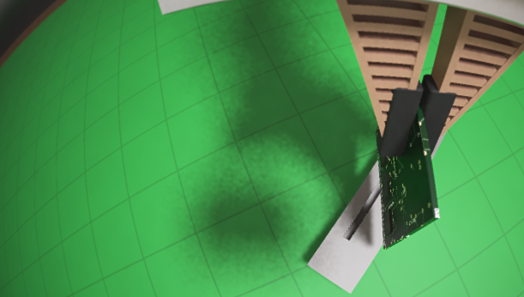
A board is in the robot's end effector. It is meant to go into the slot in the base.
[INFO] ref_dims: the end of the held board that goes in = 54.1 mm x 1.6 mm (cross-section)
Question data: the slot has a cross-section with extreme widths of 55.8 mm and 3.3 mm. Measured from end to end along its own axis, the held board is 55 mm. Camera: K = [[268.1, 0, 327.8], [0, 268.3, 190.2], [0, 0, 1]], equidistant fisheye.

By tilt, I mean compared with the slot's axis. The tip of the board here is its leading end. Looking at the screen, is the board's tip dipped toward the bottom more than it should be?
Yes
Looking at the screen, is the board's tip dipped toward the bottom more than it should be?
Yes
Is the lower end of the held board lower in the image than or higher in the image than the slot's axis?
lower
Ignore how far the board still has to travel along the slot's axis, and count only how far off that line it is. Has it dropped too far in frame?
Yes
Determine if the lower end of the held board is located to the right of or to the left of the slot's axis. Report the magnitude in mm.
left, 1.0 mm
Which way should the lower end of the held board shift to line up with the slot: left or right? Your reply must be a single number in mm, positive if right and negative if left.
1.0
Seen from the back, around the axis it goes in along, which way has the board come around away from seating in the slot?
Counterclockwise
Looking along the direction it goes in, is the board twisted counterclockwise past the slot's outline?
Yes.
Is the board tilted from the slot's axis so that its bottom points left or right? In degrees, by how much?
right, 1.4°
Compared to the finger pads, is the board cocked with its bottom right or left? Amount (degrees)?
0.0°
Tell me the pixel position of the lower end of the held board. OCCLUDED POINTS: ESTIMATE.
(381, 187)
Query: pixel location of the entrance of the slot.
(378, 189)
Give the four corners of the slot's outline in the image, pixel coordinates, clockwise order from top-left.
(402, 144), (407, 148), (349, 240), (343, 236)
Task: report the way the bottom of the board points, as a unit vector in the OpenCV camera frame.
[0.00, 0.33, 0.94]
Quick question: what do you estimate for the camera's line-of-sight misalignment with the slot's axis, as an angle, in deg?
19.2°
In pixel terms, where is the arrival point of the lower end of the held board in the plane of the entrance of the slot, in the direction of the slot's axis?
(376, 193)
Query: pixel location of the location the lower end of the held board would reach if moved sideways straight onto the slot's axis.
(383, 182)
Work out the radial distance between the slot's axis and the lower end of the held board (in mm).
2.2 mm
